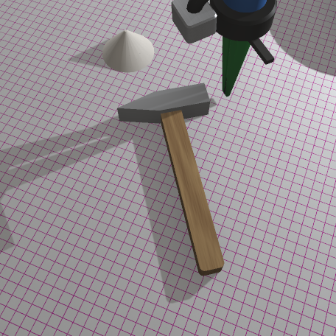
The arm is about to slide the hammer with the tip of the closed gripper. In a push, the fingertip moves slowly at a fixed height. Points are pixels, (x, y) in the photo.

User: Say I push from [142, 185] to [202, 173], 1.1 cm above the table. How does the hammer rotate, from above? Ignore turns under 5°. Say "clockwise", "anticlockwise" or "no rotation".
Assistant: anticlockwise
